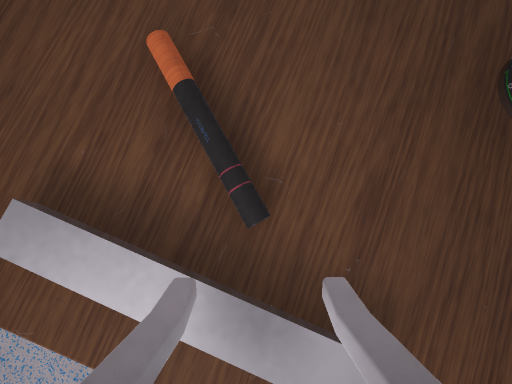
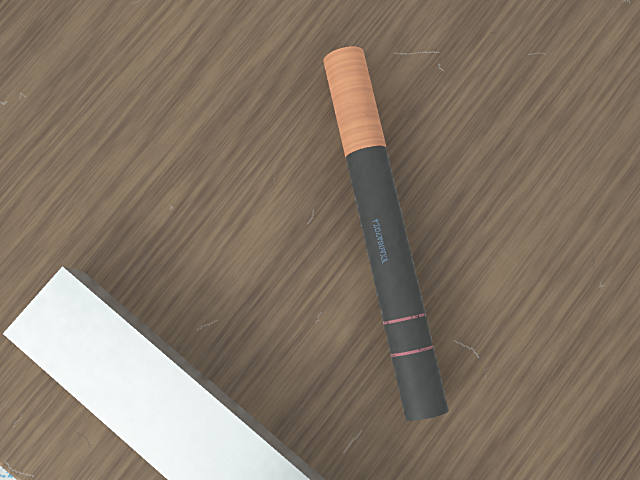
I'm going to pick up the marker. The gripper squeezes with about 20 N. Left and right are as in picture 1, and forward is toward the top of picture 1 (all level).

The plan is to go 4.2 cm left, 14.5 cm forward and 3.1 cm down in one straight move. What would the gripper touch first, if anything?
Nothing
